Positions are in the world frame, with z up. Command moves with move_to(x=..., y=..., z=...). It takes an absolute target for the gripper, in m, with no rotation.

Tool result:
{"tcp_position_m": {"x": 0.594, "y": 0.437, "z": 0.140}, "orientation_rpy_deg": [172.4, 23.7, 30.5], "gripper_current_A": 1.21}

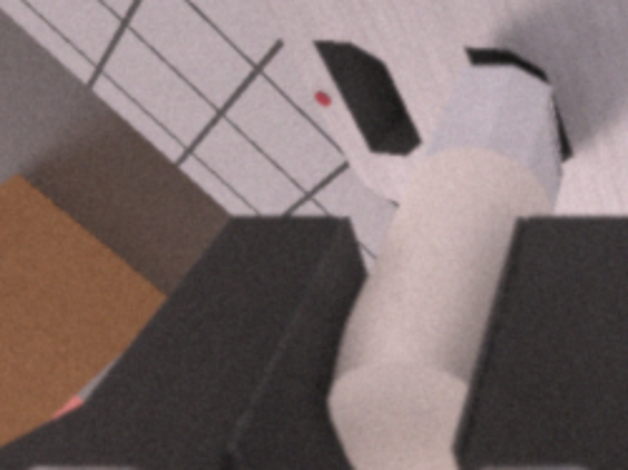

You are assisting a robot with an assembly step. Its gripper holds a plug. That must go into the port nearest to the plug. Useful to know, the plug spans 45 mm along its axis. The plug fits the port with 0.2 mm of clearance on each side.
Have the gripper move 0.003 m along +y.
move_to(x=0.594, y=0.440, z=0.140)
